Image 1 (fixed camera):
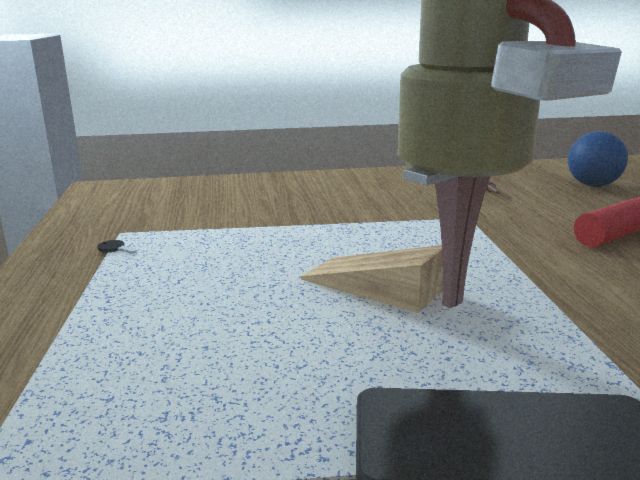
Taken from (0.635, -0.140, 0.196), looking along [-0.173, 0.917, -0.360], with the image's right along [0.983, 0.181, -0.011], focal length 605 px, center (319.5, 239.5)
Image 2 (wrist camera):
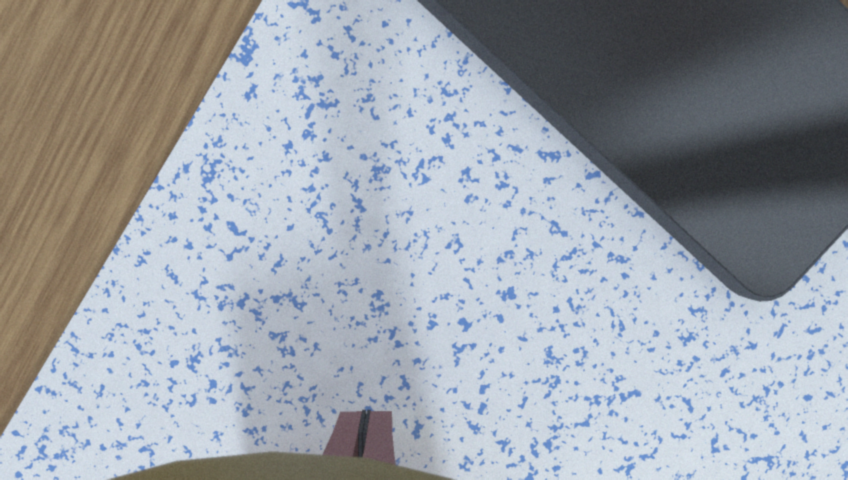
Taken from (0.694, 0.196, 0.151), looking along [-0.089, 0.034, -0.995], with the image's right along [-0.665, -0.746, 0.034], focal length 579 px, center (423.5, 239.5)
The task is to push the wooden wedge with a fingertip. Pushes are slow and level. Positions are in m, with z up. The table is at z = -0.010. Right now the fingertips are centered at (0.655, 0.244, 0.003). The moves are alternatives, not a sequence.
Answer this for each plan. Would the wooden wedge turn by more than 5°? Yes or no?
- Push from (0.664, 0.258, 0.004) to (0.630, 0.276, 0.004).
No
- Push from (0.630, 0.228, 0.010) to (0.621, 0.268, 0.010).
Yes
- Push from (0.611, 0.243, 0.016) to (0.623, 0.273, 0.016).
Yes
